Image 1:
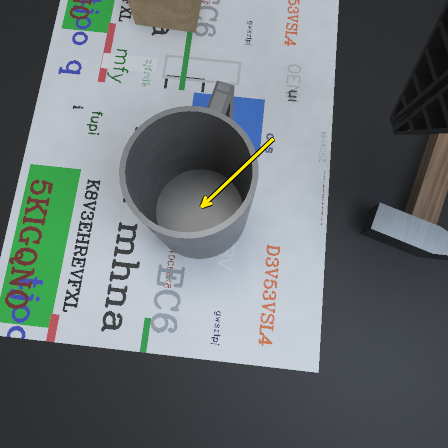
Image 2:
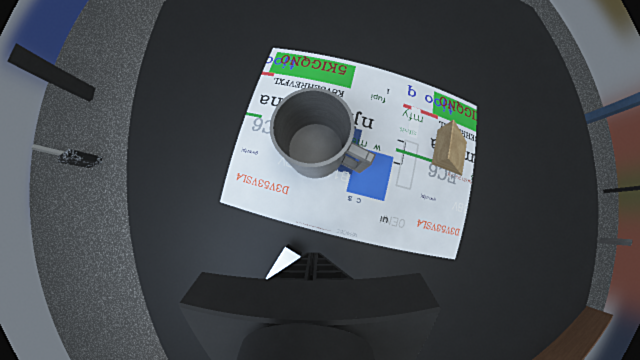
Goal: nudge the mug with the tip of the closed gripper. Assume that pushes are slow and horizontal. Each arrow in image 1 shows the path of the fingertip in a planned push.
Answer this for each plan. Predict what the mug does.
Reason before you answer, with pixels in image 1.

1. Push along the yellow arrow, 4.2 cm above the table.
Center of mass: (199, 189)
Path: (272, 139) to (202, 206)
Looking along the push, its line passes 1.0 cm left of the center of mass.
Pushing on the left turns it clockwise.
Answer: It slides, and turns clockwise by about 25° (seen from above).
